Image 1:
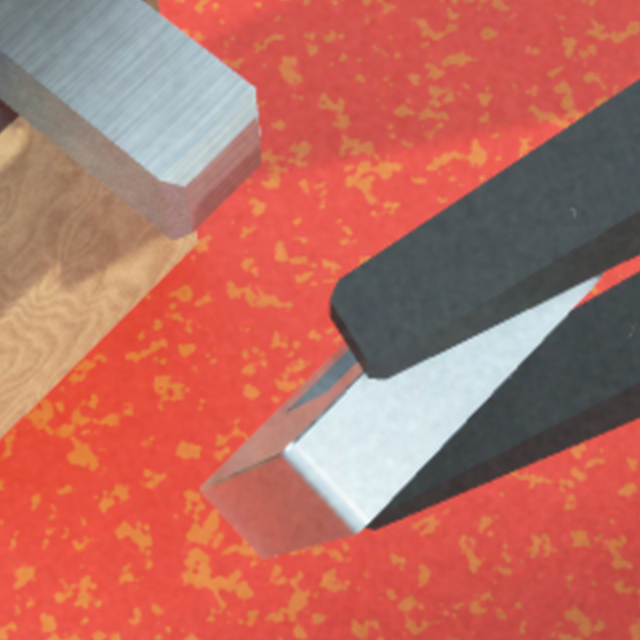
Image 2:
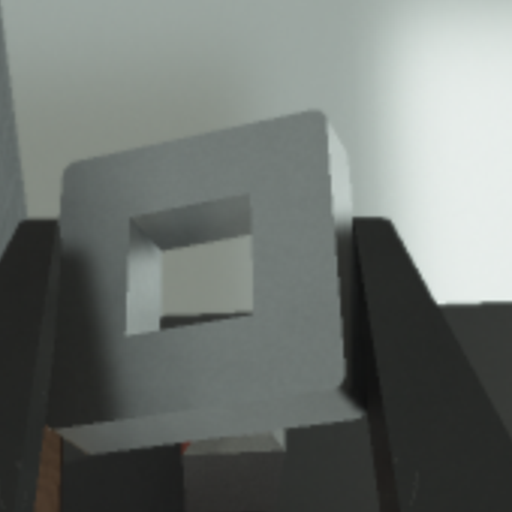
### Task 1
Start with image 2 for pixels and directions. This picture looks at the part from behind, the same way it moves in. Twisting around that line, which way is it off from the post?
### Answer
Clockwise.
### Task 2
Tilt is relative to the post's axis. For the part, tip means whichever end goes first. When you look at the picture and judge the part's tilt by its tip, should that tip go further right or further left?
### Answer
The tip should go further left.
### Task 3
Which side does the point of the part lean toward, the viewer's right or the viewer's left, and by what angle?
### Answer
The viewer's right, 21°
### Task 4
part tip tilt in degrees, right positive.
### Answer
21
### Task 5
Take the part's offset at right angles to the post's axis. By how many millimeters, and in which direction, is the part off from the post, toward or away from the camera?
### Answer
5.5 mm away from the camera
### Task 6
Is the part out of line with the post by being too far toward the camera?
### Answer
No
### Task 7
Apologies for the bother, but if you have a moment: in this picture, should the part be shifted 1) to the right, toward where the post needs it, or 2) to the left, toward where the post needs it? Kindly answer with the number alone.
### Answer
1
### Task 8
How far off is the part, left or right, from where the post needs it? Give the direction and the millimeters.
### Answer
2.3 mm left
